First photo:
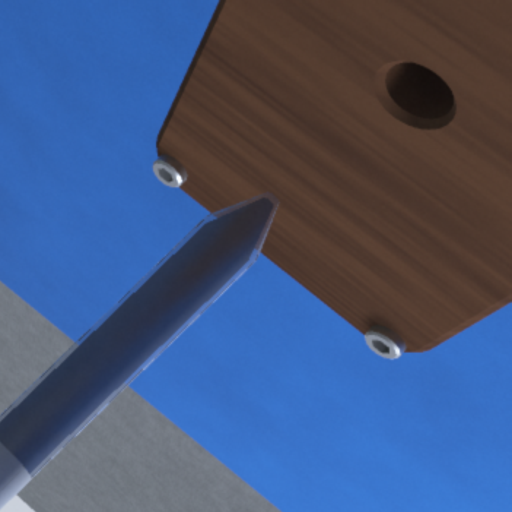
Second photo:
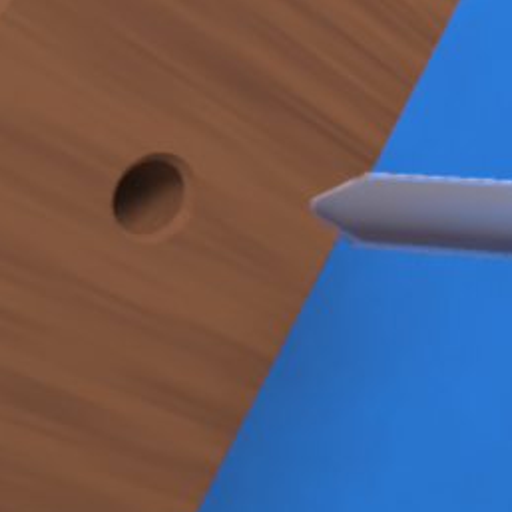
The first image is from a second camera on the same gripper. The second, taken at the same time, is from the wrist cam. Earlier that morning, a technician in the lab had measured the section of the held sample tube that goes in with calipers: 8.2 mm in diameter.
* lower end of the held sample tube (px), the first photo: (272, 198)
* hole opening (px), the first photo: (413, 96)
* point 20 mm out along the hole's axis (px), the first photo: (306, 206)
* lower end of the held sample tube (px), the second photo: (316, 206)
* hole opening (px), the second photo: (155, 198)
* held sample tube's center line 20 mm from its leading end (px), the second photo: (458, 216)
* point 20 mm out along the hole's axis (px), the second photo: (278, 212)
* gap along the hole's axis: 20.5 mm
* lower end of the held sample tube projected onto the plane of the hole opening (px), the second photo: (190, 192)
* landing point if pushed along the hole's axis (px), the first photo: (379, 88)
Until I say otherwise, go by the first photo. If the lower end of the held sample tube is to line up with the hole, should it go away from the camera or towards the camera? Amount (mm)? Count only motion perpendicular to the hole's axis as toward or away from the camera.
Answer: towards, 2.6 mm
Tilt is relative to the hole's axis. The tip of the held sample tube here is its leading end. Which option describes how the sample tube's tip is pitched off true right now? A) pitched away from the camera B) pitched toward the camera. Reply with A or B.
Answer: B
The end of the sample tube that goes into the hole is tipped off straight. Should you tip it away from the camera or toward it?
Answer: away
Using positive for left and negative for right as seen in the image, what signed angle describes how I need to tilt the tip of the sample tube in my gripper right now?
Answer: 2°
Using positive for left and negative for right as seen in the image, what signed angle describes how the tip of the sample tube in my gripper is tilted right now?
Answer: -2°
